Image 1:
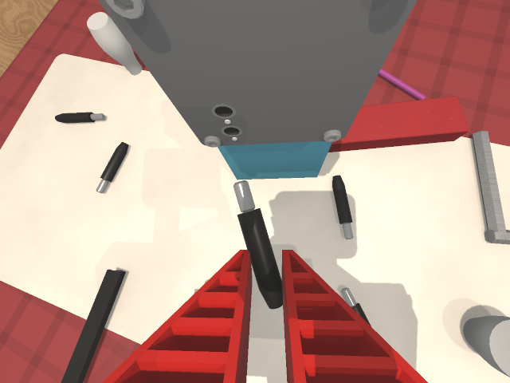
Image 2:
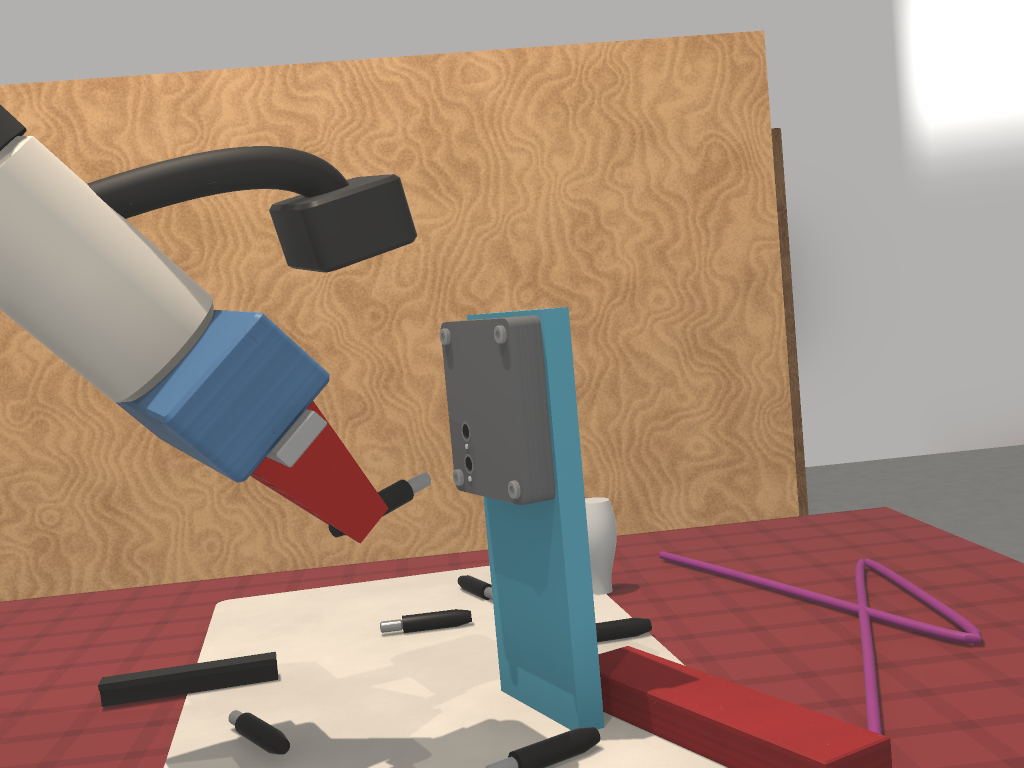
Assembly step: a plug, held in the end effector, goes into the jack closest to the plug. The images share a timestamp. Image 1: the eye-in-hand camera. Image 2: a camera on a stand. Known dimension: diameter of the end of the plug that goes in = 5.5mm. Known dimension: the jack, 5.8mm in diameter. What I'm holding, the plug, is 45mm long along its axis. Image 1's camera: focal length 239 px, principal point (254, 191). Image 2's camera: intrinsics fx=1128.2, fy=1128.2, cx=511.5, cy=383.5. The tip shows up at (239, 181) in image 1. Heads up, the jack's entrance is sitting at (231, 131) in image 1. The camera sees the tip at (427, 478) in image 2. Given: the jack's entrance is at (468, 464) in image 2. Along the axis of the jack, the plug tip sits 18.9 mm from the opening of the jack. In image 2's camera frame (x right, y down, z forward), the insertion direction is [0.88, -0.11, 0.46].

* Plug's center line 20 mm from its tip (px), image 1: (255, 236)
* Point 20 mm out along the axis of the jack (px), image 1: (230, 183)
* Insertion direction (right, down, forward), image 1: [0.00, -0.97, 0.26]
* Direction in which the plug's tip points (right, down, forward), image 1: [-0.29, -0.96, 0.04]
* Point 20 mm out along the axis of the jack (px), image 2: (420, 471)
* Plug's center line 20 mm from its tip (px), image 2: (387, 500)
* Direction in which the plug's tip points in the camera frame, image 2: [0.67, -0.35, 0.65]
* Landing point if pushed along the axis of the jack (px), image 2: (472, 470)
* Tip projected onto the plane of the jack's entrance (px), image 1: (240, 133)
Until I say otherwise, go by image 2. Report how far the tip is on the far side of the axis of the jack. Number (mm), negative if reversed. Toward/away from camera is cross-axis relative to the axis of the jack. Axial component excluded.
-2.7
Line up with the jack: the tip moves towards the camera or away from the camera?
Away
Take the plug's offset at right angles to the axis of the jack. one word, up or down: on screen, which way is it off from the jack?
down
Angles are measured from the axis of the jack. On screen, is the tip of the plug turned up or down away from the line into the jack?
up
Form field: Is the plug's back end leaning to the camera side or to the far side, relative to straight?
The back end leans 14° to the camera side.
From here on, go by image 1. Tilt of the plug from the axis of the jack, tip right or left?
Left
